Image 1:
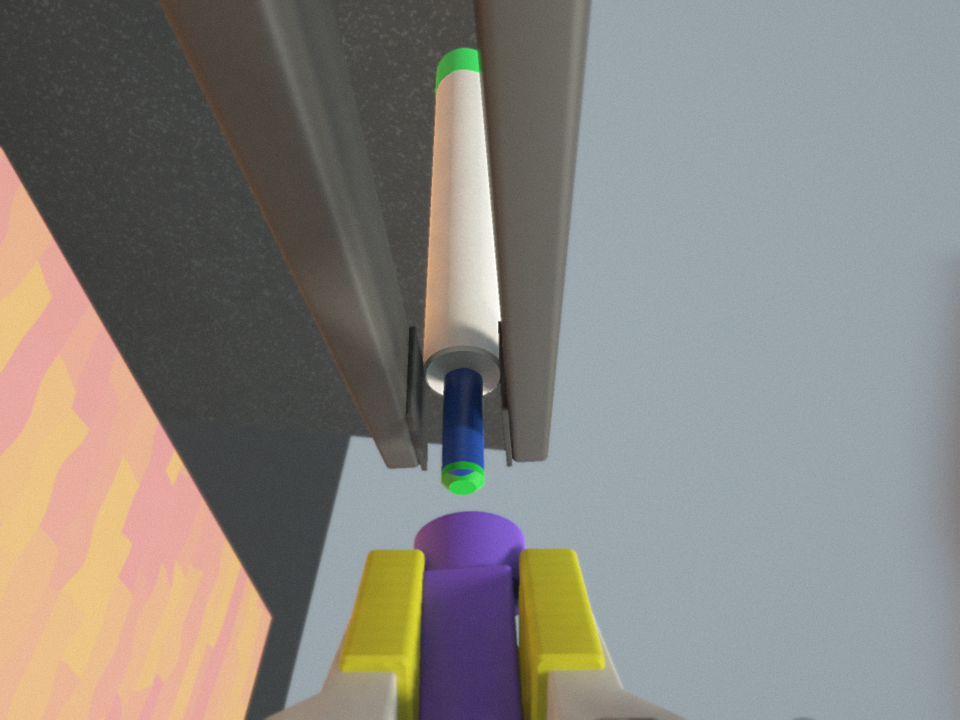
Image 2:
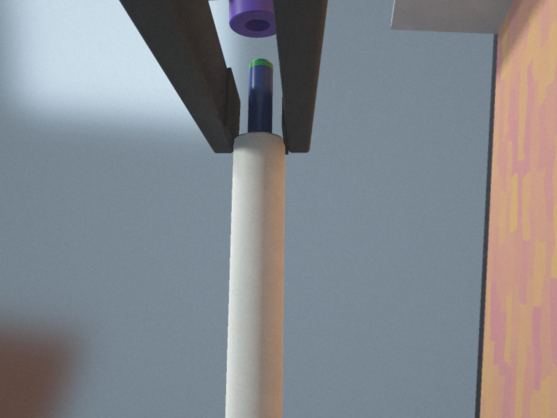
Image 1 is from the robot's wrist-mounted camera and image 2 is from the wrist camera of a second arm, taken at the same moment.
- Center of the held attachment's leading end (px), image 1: (469, 541)
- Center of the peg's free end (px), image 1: (462, 487)
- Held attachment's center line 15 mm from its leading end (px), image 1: (472, 648)
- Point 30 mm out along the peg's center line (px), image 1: (461, 703)
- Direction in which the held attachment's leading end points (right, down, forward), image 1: [-0.04, -0.70, 0.71]
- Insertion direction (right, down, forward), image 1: [-0.01, -0.75, 0.66]
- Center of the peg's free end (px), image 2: (261, 61)
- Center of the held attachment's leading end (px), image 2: (257, 25)
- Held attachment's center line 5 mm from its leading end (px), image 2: (257, 7)
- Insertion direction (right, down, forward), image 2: [-0.01, 0.99, -0.17]
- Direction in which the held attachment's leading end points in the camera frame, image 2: [0.02, 0.99, -0.11]
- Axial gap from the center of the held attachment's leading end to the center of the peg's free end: 9.5 mm
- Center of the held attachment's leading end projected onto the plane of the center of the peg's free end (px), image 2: (256, 59)
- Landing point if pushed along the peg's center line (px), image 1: (469, 481)

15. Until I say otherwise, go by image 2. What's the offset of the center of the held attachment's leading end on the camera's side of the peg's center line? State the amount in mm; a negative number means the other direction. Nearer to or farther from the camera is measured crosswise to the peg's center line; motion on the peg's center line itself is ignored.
1.4

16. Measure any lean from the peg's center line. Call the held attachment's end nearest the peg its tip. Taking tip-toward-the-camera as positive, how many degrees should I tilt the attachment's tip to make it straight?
4 degrees

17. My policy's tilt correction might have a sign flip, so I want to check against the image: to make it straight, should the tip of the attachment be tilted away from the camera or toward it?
The tip should be tilted toward the camera.

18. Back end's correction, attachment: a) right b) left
a

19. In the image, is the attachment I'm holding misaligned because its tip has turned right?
Yes

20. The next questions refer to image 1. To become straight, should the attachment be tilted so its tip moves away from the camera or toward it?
It should be tilted so its tip moves toward the camera.

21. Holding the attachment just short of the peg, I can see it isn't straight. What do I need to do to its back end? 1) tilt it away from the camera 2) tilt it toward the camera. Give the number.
1
